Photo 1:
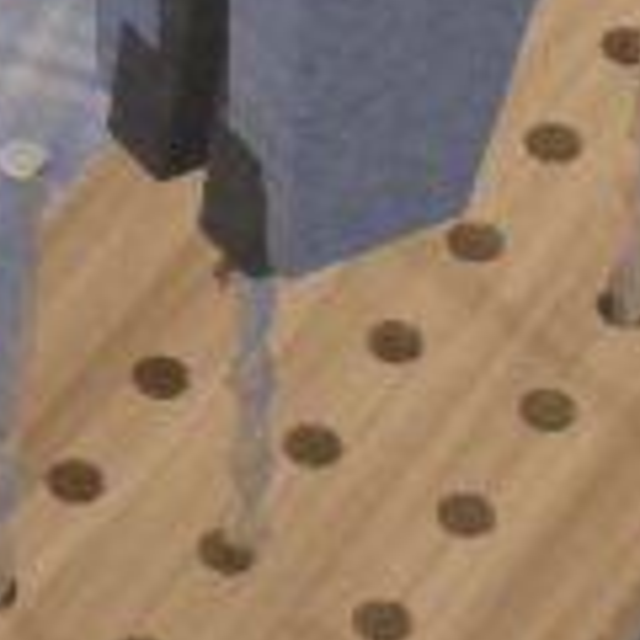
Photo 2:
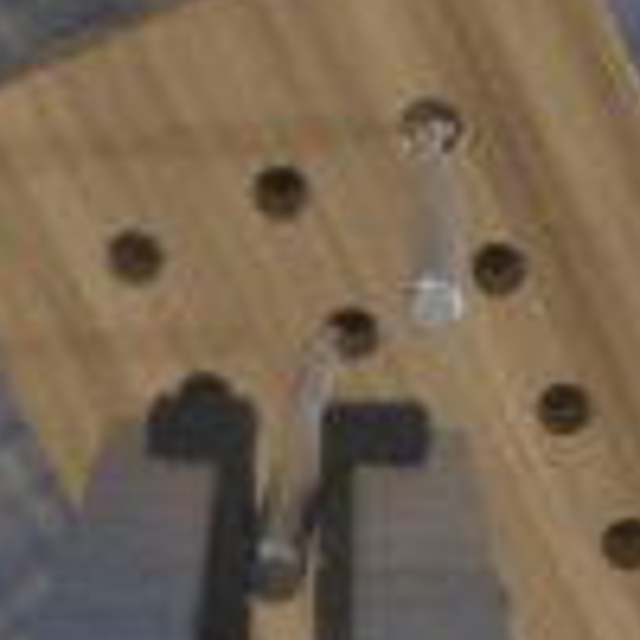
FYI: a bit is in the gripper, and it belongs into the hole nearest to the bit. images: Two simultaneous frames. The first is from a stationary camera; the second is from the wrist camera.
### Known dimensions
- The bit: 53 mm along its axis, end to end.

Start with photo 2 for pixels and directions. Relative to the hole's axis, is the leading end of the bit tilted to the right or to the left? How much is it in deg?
2° right
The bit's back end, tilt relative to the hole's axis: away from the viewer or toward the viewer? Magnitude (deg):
6° toward
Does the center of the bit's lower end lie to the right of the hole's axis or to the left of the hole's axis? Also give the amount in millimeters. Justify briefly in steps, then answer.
Leading end at (325, 347), hole at (350, 334)
Gap along the axis ≈ 2.9 mm
Pushed straight in, it lands at (326, 333)
Its miss has a component of 23.8 px to the left
Scale that way ≈ 13.81 px/mm
Offset = 23.8 / 13.81 = 1.7 mm
Answer: 1.7 mm left
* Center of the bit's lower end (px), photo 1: (246, 538)
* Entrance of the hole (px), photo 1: (228, 551)
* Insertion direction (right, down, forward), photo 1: [-0.02, 0.69, 0.72]
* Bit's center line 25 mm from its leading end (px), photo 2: (304, 439)
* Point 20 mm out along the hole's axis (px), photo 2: (344, 434)
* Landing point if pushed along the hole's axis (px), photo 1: (242, 568)
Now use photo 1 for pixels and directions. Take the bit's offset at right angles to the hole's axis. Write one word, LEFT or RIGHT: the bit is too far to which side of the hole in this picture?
RIGHT
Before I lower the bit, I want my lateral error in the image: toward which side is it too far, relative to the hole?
The right.
